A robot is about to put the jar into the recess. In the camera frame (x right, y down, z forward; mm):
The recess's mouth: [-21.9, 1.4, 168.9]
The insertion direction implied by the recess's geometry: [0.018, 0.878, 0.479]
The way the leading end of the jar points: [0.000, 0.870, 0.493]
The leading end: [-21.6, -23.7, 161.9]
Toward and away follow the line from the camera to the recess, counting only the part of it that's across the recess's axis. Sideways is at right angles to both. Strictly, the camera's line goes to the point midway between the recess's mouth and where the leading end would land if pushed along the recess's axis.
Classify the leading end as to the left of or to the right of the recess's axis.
right
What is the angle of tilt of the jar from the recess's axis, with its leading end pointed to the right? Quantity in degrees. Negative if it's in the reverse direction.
-1
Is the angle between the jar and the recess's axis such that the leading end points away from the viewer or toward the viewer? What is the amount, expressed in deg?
away, 1 deg
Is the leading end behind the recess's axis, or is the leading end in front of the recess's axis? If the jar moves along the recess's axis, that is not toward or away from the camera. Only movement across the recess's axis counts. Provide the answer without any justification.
behind
